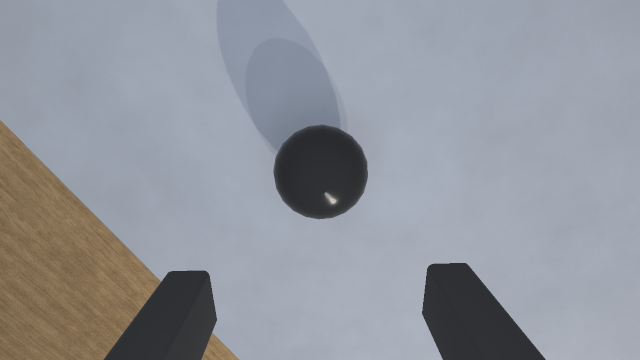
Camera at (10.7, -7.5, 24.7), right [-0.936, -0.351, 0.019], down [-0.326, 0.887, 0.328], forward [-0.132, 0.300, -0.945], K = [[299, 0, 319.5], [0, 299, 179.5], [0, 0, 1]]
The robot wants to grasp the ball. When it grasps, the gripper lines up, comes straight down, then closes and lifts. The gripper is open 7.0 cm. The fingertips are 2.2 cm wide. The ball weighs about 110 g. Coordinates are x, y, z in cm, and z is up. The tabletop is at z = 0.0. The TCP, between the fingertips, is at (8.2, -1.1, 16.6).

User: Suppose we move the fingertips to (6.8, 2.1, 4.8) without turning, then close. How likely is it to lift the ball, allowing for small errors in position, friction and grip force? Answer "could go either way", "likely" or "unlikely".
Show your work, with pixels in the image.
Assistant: Open fingertips: (271, 224) and (365, 221)
Their height above the table: 4.8 cm
Way in: clear.
The fingers overlap it by 1.1 cm from their tips.
They meet a corner or a slope.
That's too steep for friction to hold.
Answer: unlikely

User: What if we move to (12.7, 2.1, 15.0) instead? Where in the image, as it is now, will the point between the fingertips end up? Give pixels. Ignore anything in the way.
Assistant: (184, 298)

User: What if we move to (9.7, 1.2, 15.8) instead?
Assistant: (258, 316)

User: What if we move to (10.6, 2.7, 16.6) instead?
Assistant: (221, 356)

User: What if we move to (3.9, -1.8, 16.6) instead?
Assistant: (442, 311)
